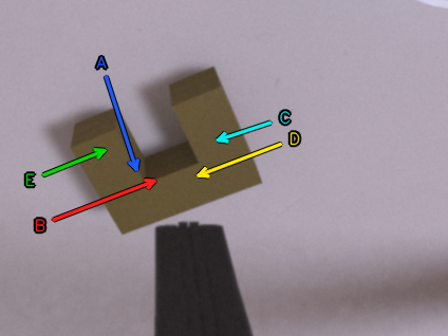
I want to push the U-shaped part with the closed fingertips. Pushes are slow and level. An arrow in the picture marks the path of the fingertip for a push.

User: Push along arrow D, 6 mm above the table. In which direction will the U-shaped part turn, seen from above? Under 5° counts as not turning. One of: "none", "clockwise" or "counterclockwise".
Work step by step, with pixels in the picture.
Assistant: The push goes from (280, 144) to (198, 175).
In the picture, it goes mostly left.
The center of mass is at (169, 157). Projected to the push's height, it's at (168, 151).
The push's line passes below the center of mass.
Pushing left, below the center of mass, turns it clockwise.
Answer: clockwise
